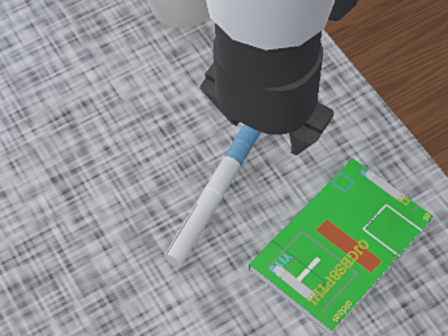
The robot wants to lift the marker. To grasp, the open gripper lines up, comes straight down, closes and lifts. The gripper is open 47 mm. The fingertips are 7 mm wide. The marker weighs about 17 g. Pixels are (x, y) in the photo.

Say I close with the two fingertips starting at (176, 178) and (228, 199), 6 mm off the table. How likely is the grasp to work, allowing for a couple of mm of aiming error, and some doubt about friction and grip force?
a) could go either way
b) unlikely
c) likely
c
